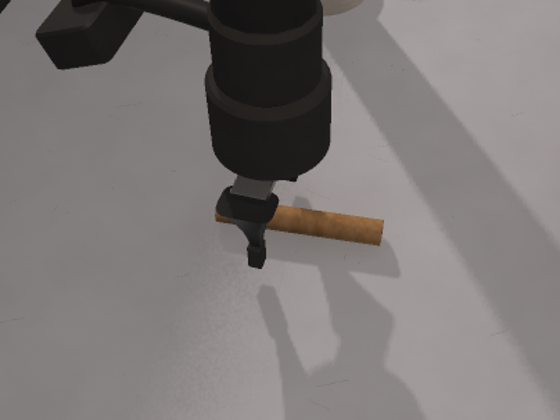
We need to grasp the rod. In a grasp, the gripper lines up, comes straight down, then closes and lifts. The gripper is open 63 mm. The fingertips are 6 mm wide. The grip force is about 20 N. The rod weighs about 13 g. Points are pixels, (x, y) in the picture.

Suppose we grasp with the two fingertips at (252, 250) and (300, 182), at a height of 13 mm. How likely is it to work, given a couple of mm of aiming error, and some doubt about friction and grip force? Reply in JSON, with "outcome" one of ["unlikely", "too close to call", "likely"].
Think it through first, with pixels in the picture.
Way in: clear.
The fingers overlap it by 3 mm from their tips.
They meet a corner or a slope.
That's too steep for friction to hold.
Answer: {"outcome": "unlikely"}
